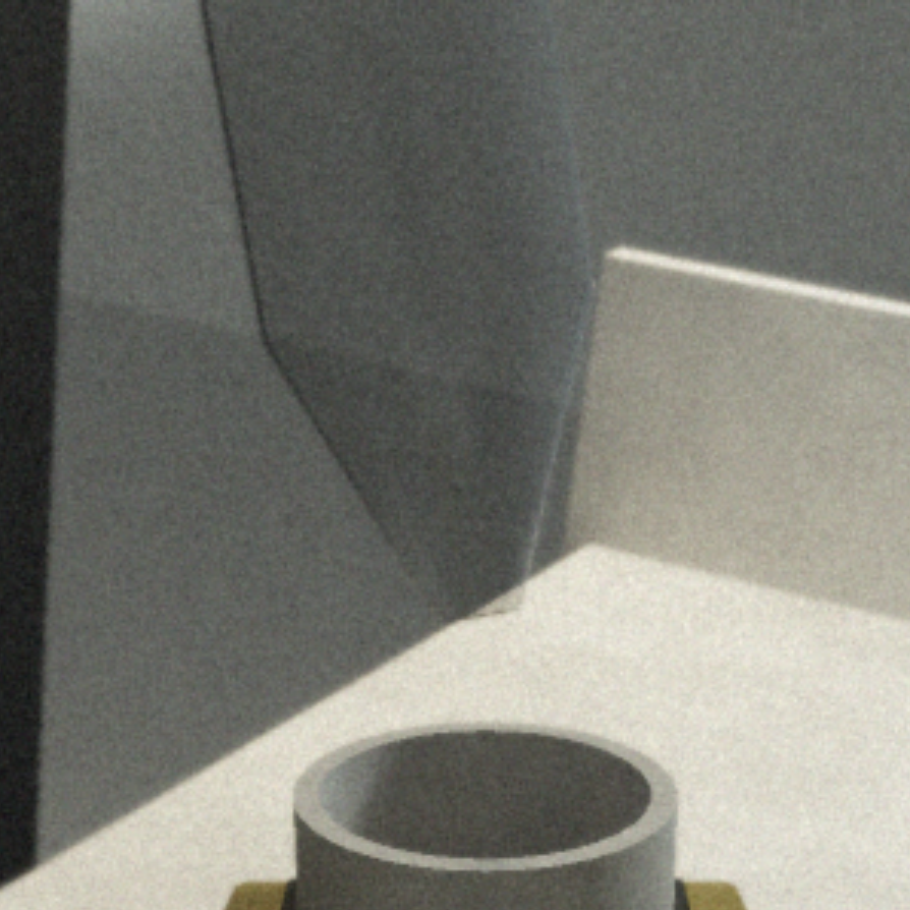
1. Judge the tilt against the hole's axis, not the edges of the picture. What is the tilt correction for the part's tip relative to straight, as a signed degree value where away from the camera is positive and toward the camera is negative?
+16.1°
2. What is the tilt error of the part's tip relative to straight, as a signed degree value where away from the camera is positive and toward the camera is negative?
-16.1°
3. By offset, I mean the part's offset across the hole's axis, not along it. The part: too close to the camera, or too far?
Too far
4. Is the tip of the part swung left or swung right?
It's swung right.
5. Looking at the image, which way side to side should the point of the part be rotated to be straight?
Left
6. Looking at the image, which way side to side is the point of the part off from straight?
Right
